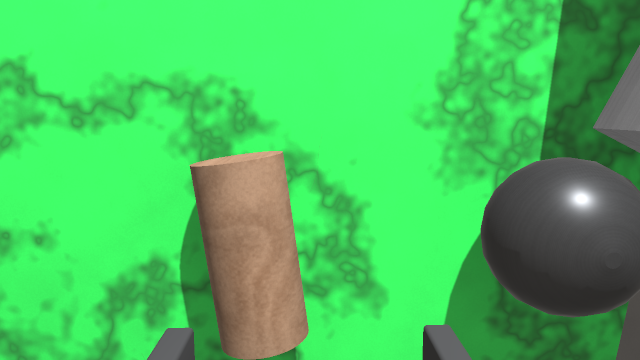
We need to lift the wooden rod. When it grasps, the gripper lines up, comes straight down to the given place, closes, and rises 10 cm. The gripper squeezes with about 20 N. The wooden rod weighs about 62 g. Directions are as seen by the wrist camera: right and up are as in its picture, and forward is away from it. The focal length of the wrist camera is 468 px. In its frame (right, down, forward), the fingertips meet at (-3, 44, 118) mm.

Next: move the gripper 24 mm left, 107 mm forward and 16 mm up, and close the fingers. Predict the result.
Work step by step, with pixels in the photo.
Open fingertips: (205, 238) and (324, 237)
Their height above the table: 3 mm
Way in: clear.
The fingers overlap it by 37 mm from their tips.
Width at the pads: 41 mm
Once gripped, the pads press on it about 5° from head-on.
Weight: about 62 g
Center of mass: (251, 249), 0 mm horizontally from the middle of where it's gripped
The pads can hold that.
Answer: It's held firmly, and lifts cleanly.
